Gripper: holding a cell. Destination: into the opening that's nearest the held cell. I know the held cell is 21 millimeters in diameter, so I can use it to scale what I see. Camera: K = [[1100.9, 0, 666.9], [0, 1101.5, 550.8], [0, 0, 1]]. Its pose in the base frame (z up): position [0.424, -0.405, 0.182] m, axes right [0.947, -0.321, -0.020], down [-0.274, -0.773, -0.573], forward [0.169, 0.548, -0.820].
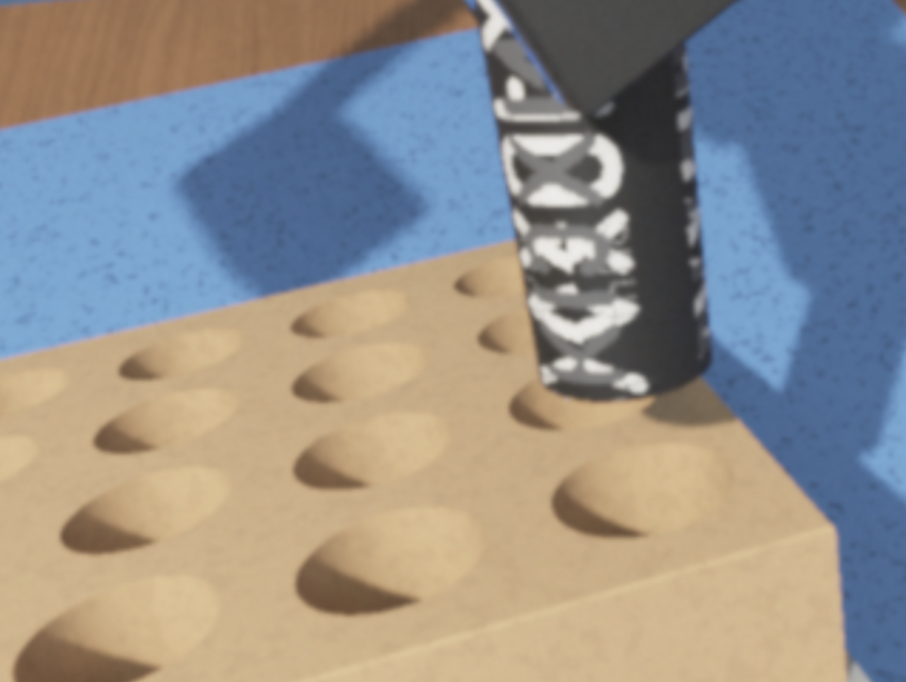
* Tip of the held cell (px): (626, 368)
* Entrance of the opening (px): (641, 488)
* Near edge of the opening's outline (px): (650, 535)
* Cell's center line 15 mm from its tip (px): (610, 245)
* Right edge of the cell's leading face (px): (712, 356)
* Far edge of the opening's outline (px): (634, 446)
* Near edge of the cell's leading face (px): (633, 403)
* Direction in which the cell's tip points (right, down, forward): [0.10, 0.85, 0.52]
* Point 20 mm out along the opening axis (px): (615, 342)
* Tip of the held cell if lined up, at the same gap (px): (620, 371)
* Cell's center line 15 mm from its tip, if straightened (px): (604, 246)
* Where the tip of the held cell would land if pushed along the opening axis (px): (647, 485)
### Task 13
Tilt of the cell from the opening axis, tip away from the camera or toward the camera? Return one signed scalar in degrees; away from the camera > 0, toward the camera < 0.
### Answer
-1.0
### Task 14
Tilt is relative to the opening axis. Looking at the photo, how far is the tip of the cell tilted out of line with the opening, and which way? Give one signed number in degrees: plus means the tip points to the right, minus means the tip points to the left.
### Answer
-2.5°
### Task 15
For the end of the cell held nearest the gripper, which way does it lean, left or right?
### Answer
right
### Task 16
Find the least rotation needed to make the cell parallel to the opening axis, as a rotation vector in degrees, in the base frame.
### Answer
[0, -2, 1]
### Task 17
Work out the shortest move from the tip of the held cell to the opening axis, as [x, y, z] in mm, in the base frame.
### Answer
[-0.8, -0.3, 0.1]
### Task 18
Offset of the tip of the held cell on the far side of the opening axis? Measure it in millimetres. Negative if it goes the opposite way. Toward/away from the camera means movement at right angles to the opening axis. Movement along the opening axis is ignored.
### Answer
0.4
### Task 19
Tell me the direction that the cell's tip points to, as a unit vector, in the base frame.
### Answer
[-0.05, -0.40, -0.92]
